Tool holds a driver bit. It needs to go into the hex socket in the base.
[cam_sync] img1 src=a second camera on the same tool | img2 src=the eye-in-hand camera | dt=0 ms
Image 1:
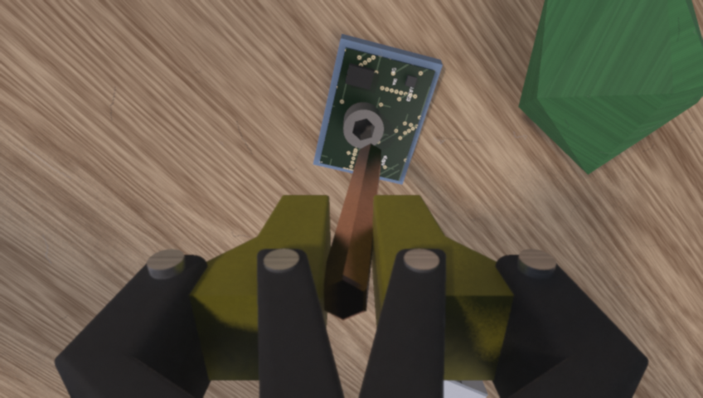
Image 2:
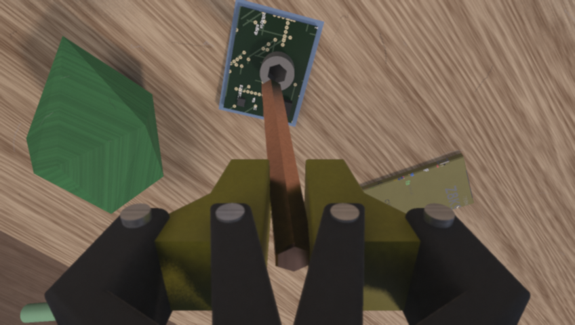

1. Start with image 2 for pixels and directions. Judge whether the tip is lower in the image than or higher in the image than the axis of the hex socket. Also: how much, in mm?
Higher, 1 mm
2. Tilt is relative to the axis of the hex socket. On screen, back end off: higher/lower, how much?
Lower, 6°
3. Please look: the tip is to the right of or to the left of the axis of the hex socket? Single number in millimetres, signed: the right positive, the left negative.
-2
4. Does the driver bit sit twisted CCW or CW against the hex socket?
It sits twisted 14° CCW.
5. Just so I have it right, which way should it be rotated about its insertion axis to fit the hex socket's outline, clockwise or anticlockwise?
Clockwise
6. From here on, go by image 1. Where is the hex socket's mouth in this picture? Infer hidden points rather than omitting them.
(363, 129)
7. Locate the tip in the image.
(370, 155)
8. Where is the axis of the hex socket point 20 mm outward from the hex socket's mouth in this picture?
(365, 148)
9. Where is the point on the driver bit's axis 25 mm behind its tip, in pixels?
(365, 179)
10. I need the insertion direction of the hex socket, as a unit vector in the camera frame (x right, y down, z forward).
[0.00, -0.46, 0.89]
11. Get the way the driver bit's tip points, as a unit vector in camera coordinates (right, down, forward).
[0.09, -0.36, 0.93]
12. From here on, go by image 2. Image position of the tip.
(271, 88)
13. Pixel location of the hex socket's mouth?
(277, 73)
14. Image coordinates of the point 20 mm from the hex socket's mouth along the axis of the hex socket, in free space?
(275, 86)
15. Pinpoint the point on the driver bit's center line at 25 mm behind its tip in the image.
(275, 119)
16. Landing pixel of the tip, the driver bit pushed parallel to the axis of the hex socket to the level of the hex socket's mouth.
(273, 72)
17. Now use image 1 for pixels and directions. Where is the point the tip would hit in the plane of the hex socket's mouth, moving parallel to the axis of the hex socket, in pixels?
(367, 130)
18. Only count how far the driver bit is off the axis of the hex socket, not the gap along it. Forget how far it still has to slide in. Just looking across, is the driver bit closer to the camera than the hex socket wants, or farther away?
farther away
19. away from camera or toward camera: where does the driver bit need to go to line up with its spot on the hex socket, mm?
toward camera, 1 mm
